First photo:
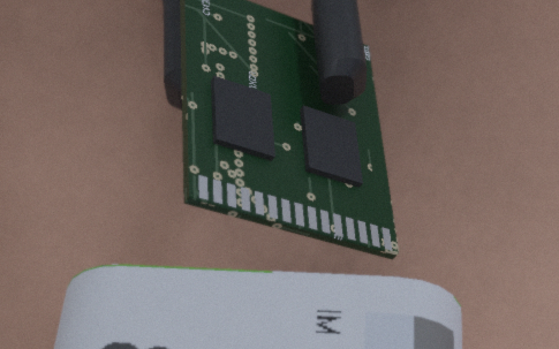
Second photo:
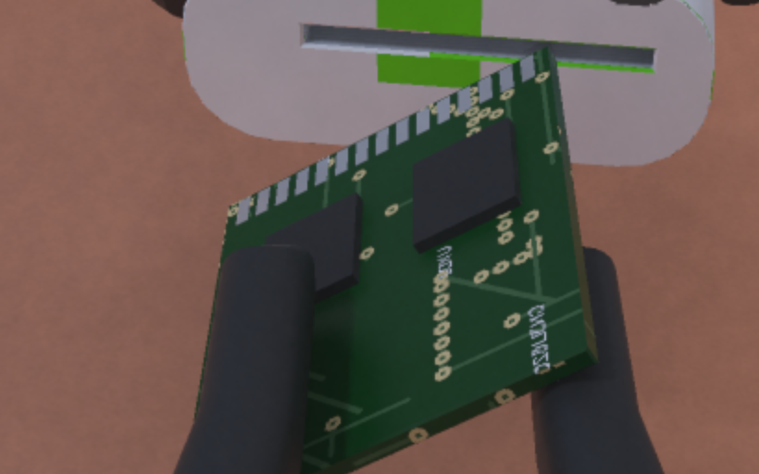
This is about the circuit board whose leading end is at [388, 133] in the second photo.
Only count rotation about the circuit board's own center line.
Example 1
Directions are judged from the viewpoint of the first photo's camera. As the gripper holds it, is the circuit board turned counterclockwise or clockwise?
clockwise
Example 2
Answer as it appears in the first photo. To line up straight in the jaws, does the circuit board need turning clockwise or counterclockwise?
counterclockwise
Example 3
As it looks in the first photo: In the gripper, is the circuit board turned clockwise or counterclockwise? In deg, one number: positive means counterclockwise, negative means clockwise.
-30.6
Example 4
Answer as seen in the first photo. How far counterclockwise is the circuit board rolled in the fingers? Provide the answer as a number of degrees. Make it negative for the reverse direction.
-30.6
